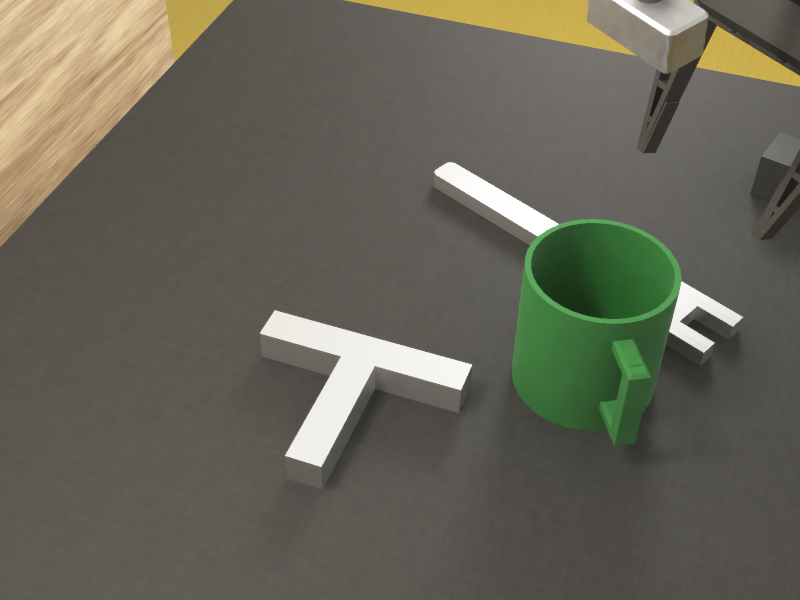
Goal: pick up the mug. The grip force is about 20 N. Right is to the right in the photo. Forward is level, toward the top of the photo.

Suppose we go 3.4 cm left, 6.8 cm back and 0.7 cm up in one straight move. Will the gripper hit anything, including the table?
No.
